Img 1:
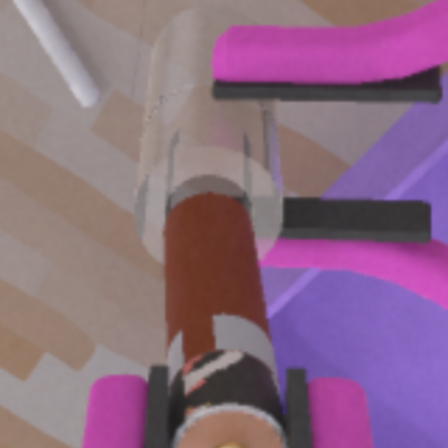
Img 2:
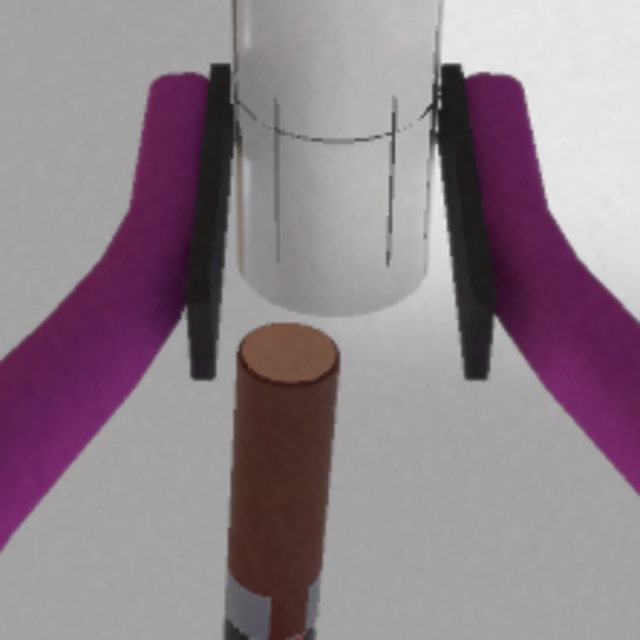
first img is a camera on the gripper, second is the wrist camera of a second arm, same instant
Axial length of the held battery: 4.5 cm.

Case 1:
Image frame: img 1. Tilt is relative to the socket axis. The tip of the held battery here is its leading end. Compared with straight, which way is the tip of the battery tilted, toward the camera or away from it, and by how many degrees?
Away from the camera, 3°

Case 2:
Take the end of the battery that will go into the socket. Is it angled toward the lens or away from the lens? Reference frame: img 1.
Away from the lens

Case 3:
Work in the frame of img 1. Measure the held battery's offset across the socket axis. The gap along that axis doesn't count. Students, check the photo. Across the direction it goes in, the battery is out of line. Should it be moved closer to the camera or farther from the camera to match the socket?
Farther

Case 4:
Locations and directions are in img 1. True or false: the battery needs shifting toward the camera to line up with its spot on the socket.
False
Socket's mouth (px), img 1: x=208, y=214
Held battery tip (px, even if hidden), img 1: x=208, y=232
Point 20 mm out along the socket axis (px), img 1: x=206, y=301
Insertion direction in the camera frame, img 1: [0.02, -0.57, 0.82]
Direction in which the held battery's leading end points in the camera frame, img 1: [-0.03, -0.52, 0.85]
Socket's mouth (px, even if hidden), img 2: x=333, y=254
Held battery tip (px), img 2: x=289, y=351
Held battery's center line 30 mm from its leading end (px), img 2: x=274, y=572
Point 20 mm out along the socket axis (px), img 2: x=330, y=410
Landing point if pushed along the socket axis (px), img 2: x=289, y=255
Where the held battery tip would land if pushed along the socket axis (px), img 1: x=209, y=184
